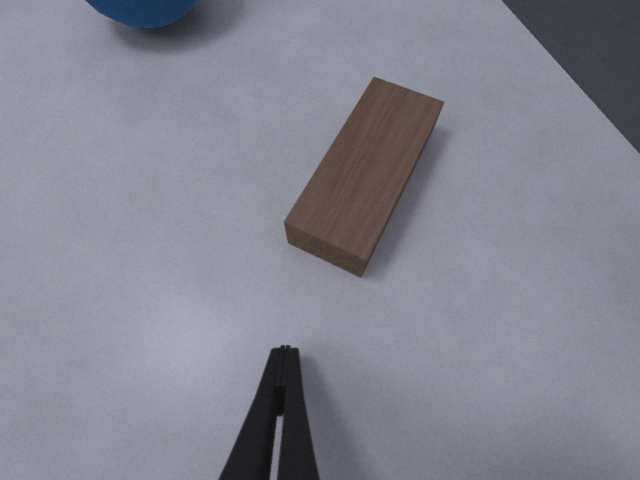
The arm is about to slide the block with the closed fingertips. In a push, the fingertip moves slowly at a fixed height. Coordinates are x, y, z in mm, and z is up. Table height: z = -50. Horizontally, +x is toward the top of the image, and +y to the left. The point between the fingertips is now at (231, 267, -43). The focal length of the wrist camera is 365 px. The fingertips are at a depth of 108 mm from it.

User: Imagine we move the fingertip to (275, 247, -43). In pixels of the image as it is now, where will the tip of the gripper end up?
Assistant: (347, 226)

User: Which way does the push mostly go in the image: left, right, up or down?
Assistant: up

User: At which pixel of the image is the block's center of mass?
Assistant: (367, 171)

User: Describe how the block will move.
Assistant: It slides along with almost no turn.

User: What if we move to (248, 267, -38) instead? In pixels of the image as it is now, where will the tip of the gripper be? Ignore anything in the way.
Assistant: (286, 298)
